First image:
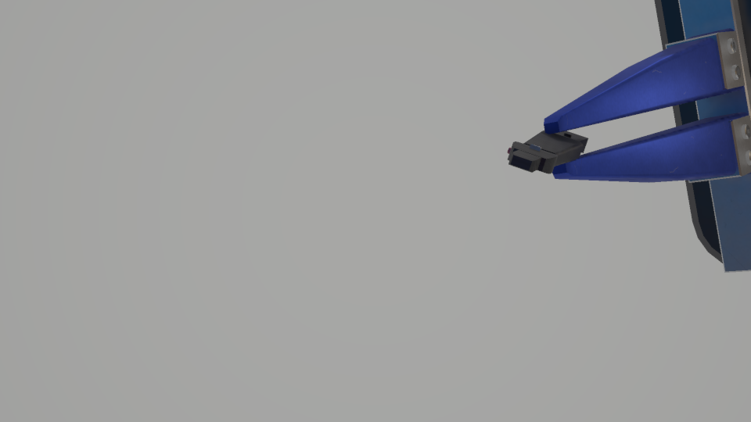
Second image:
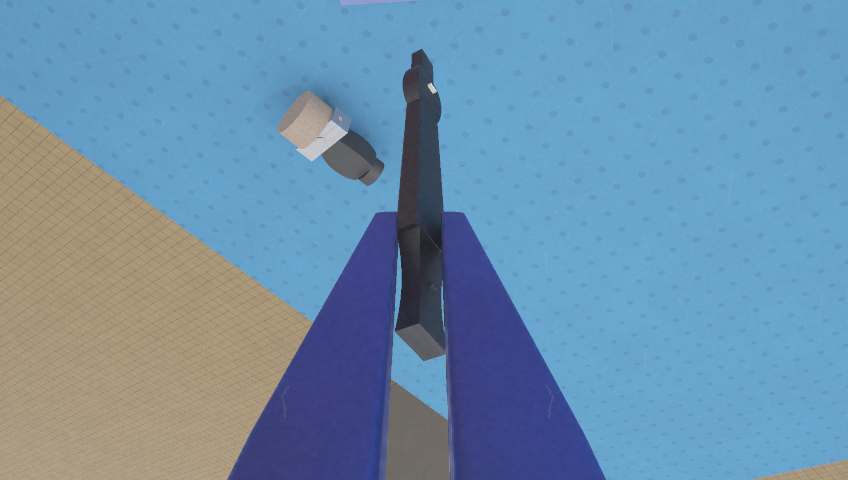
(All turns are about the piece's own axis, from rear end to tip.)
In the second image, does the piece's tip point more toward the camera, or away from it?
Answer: Away
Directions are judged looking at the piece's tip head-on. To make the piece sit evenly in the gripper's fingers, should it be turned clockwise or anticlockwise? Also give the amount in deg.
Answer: 29° anticlockwise
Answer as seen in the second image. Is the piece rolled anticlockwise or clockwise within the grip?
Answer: Anticlockwise
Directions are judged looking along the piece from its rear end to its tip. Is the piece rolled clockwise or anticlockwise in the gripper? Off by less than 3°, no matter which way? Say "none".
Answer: Anticlockwise
